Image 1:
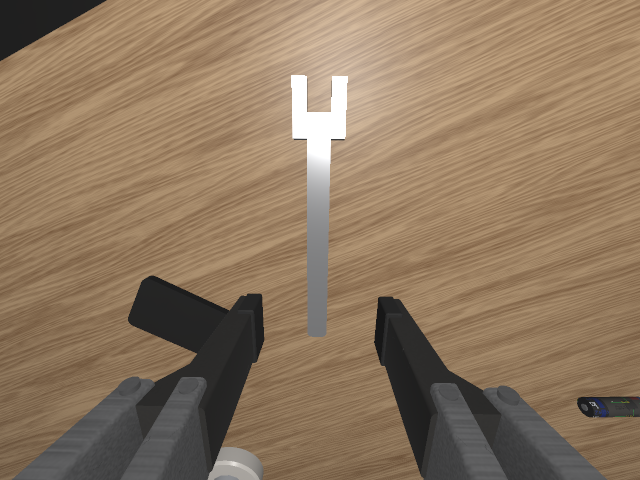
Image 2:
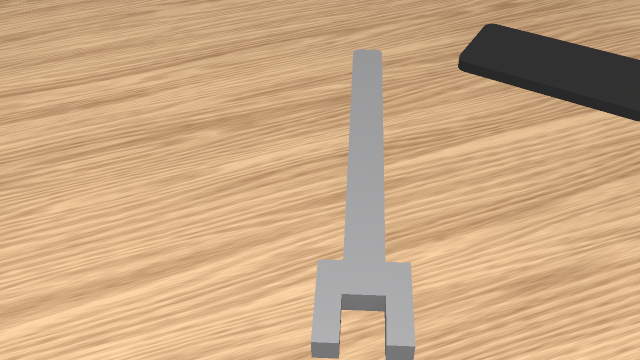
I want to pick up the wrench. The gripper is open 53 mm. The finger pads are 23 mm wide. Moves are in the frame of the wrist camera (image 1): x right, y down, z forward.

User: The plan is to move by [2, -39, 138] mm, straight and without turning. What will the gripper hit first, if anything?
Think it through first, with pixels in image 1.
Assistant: Path of the gripper's tip: [319, 319] to [321, 238]
Height above the table: 152 mm to 8 mm
Nothing is in the way.
Answer: Nothing

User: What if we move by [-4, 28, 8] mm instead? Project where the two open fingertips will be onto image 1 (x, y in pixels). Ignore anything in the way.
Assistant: [259, 368] and [364, 371]

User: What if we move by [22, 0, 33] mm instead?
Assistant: [311, 300] and [399, 302]

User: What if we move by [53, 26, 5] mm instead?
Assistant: [373, 368] and [482, 371]

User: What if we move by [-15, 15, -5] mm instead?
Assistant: [227, 354] and [345, 357]
